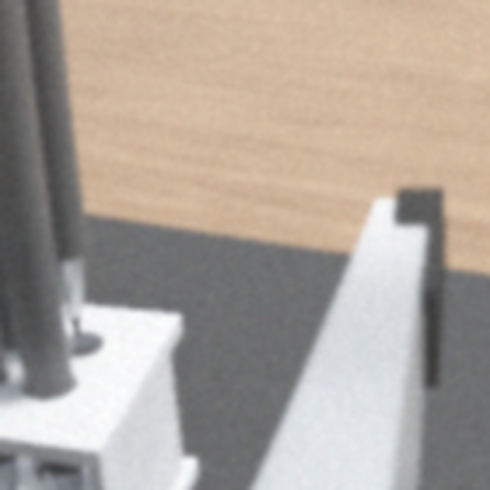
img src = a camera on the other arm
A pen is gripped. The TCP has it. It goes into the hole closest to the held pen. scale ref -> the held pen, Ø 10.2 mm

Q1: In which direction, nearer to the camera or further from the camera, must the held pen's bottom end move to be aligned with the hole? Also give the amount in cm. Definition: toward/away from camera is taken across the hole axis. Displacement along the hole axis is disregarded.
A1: 0.0 cm
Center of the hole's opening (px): [78, 344]
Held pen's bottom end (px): [77, 334]
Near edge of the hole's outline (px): [81, 357]
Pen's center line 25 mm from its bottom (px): [61, 227]
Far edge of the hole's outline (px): [76, 330]
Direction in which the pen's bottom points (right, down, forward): [0.00, 0.90, 0.44]
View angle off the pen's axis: 59°
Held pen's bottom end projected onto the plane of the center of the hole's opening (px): [79, 344]
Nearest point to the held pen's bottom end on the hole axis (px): [77, 334]
